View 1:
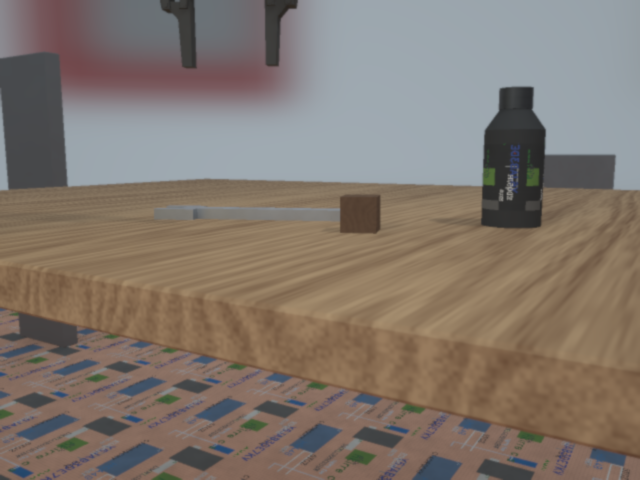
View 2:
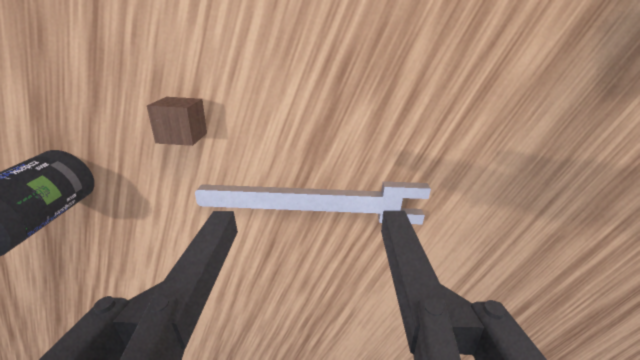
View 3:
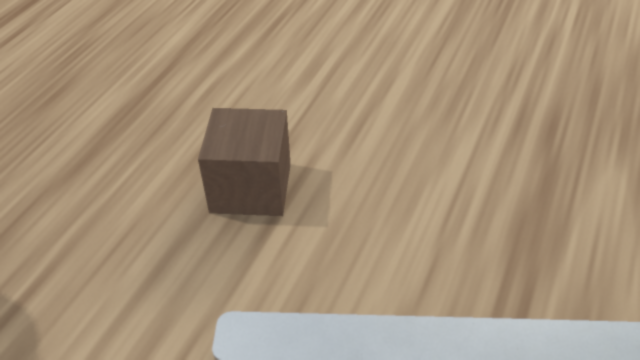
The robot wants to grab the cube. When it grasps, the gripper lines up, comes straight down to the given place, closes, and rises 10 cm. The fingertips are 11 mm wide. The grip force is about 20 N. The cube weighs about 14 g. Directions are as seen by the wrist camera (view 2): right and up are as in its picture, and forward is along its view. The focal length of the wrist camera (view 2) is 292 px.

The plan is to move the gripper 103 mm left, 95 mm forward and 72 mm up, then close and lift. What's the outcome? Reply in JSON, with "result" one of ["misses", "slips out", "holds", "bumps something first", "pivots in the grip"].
{"result": "holds"}

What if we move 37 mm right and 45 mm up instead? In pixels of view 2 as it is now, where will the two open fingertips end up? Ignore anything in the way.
(324, 115) and (472, 113)

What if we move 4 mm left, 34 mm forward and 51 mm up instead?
(247, 118) and (361, 117)

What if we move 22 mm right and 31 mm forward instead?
(294, 213) and (411, 213)
